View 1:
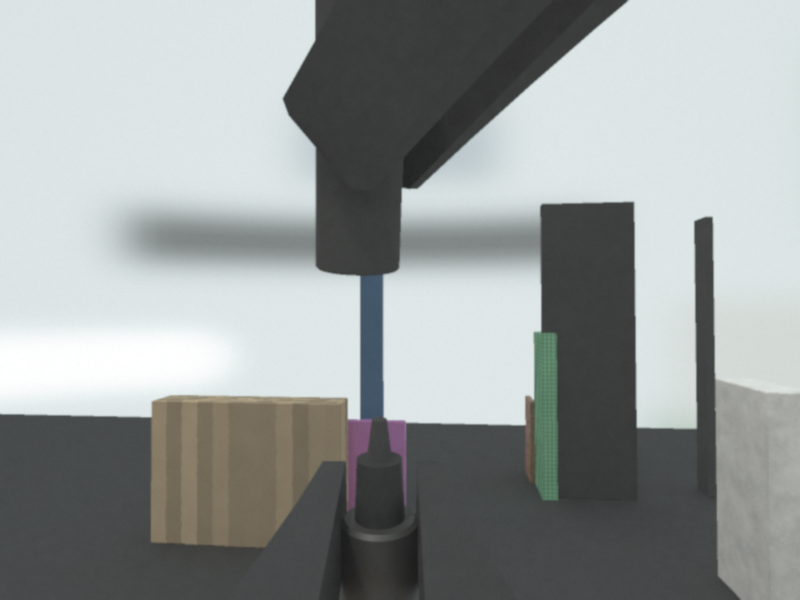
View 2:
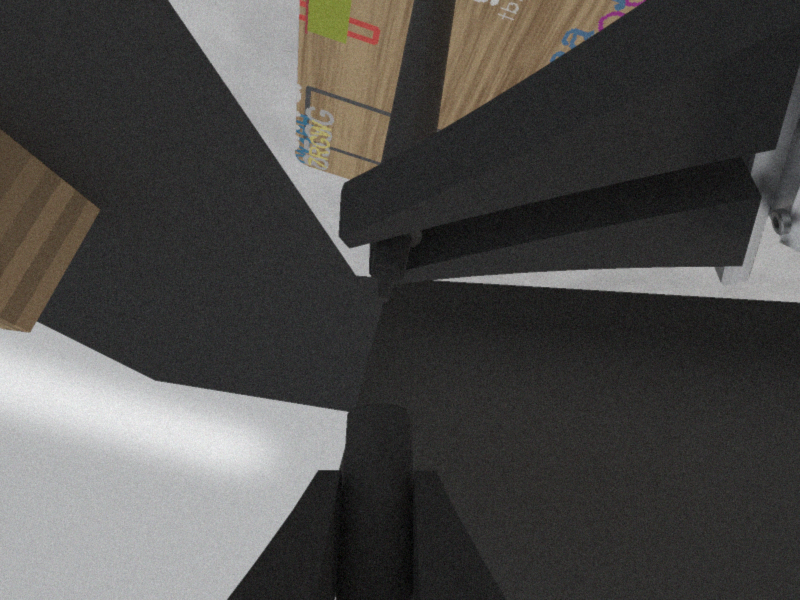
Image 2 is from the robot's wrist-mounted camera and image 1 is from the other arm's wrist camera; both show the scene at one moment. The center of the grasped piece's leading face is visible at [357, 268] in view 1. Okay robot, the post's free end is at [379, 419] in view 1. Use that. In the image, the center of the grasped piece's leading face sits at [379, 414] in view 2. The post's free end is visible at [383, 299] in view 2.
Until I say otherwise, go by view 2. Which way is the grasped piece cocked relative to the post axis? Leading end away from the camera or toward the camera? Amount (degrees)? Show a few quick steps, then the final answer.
If it were straight, the grasped piece would be seen about 75° from end-on
It's seen about 70° from end-on
Its rear end leans 75 - 70 = 5° toward the camera, so its leading end points away from the camera
So: 5° away

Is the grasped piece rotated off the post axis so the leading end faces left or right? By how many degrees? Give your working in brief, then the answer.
Leading end at [379, 414]
20 mm back along its center line: [376, 534]
If it were straight, that would be at [360, 534]
The difference has a component of 15.2 px right
At about 6.17 px/mm, that's 15.2 / 6.17 = 2.5 mm
Its rear end leans asin(2.5 / 20) = 7° that way, so its leading end points left
So: 7° left

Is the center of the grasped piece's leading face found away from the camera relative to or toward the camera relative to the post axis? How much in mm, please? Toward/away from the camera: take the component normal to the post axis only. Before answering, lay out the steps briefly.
View 2: leading end at [379, 414], post at [383, 299]
View 1: leading end at [357, 268], post at [379, 419]
Let g be the gap along the axis, d the offset away from view 2's camera, and s the offset to the right in view 2
s ≈ 3.0 mm
In view 2 it looks 20.7 mm out along the axis: 0.89 g + 0.45 d - 0.01 s = 20.7
In view 1 it looks -3.0 mm across the axis (right is positive): -0.87 d - 0.5 s = -3.0
Solving: g = 22.4 mm, d = 1.7 mm
So: 1.7 mm away
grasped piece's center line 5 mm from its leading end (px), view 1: [358, 233]
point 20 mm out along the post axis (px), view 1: [378, 284]
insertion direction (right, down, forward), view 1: [0.00, 1.00, 0.07]
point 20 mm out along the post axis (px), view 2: [366, 396]
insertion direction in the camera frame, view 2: [0.14, -0.88, 0.46]
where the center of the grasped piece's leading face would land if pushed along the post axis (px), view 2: [397, 305]
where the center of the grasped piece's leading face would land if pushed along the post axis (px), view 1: [358, 422]

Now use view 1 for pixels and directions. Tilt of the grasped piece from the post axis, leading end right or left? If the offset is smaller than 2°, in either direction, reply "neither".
neither
